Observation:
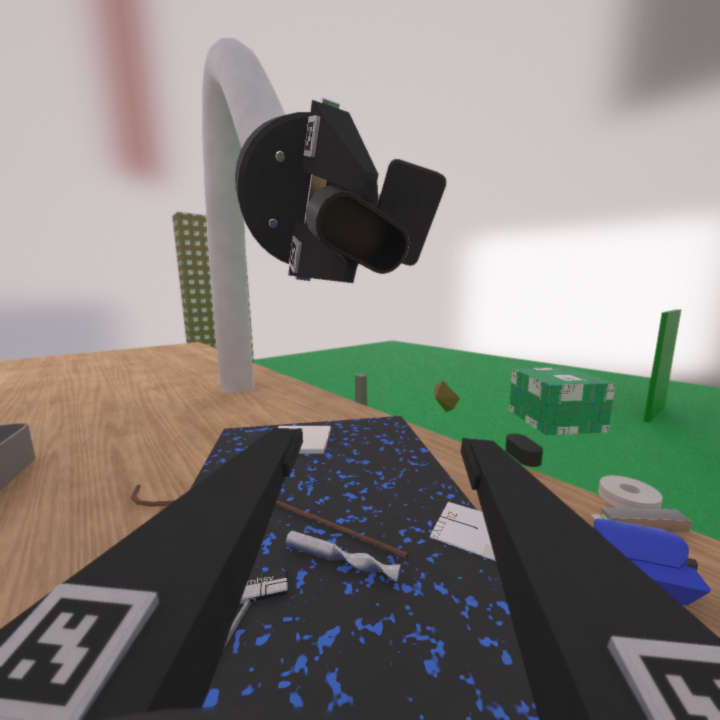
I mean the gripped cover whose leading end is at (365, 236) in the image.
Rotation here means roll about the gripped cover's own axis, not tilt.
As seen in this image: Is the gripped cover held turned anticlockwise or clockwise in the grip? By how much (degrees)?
clockwise, 18°
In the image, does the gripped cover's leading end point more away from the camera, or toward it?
toward
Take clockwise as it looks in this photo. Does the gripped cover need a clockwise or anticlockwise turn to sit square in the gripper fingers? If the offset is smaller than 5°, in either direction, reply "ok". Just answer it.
anticlockwise
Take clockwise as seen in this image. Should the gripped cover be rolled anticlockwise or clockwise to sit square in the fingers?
anticlockwise
